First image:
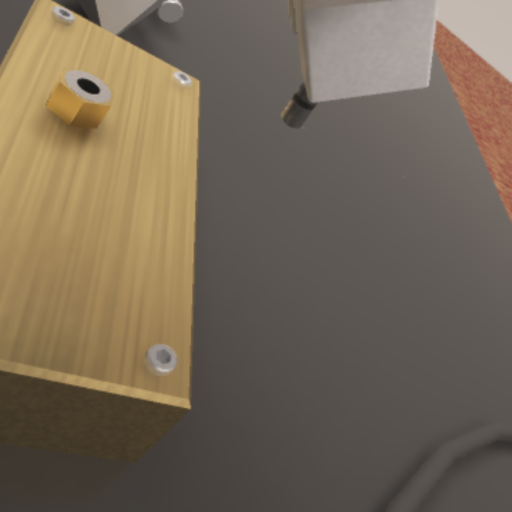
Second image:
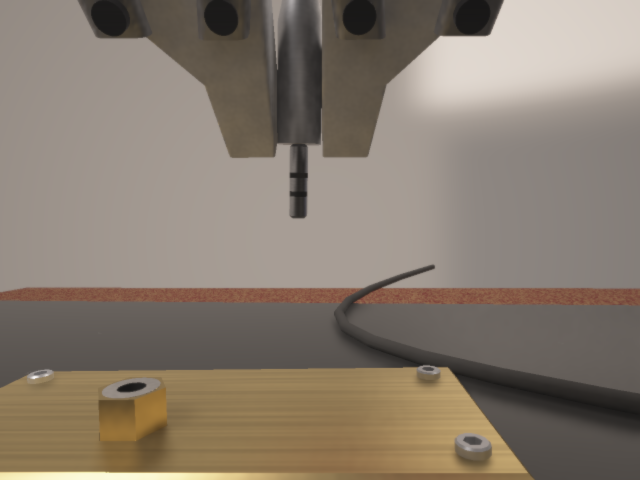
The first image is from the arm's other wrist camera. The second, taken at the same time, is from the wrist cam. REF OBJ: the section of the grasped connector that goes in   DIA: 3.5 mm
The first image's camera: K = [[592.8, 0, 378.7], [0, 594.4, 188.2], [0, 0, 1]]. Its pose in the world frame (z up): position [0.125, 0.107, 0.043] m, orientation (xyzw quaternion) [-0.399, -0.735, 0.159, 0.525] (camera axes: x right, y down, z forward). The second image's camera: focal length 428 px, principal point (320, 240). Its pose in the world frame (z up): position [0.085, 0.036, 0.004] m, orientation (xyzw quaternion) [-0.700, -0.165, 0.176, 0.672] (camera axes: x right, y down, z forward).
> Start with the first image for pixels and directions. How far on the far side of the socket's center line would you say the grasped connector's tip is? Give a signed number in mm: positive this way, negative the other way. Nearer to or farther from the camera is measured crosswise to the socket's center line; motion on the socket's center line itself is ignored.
-15.8
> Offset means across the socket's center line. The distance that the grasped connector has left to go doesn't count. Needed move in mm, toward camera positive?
-15.8 mm
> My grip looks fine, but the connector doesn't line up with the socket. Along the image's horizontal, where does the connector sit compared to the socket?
To the right of it.
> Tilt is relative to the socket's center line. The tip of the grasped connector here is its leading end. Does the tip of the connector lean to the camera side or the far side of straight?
It leans to the far side, by 5°.
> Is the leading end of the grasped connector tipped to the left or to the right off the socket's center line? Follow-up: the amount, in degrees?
6° right
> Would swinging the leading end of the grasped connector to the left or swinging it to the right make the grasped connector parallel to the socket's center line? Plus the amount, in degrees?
6° left
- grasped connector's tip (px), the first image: (290, 122)
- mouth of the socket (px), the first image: (88, 86)
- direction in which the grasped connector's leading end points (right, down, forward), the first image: [-0.56, 0.66, 0.50]
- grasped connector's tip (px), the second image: (298, 218)
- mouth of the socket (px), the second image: (131, 387)
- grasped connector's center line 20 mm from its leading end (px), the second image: (299, 111)
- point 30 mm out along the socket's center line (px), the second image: (123, 180)
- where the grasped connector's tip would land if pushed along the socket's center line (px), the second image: (301, 342)
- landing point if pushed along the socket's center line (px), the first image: (204, 224)
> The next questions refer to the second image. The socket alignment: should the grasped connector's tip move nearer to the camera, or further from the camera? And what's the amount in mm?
16.0 mm nearer
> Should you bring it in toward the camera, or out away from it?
In toward the camera
